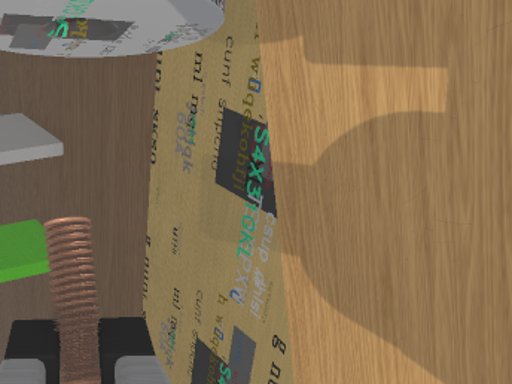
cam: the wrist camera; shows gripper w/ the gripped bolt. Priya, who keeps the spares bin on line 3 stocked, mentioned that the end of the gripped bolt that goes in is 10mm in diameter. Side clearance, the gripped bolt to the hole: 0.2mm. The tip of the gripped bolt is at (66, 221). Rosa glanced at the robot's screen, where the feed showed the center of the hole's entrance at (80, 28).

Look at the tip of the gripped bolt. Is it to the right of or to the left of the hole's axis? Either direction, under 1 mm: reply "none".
Left
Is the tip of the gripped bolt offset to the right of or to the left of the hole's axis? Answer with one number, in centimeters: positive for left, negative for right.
+0.25
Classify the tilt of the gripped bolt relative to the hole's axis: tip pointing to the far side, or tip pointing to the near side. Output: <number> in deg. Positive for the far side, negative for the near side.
+13
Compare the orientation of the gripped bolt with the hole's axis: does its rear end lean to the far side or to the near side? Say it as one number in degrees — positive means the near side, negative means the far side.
+13
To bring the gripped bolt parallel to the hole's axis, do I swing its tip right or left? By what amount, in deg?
Right, 6°
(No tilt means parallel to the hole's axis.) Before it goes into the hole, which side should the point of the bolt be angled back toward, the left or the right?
It should be angled back toward the right.
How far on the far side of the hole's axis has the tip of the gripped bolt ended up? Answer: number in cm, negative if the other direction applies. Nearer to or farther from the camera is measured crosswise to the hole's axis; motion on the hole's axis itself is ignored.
+0.12
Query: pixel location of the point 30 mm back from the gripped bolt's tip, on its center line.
(81, 370)
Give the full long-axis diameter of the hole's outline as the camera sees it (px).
56 px
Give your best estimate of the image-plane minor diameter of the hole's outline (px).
15 px
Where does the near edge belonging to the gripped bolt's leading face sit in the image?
(66, 216)
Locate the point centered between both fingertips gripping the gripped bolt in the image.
(79, 333)
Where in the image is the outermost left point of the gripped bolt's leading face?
(43, 224)
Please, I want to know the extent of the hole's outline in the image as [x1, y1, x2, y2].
[52, 20, 108, 35]
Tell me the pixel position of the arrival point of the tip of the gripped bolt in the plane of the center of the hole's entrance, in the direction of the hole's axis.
(67, 30)
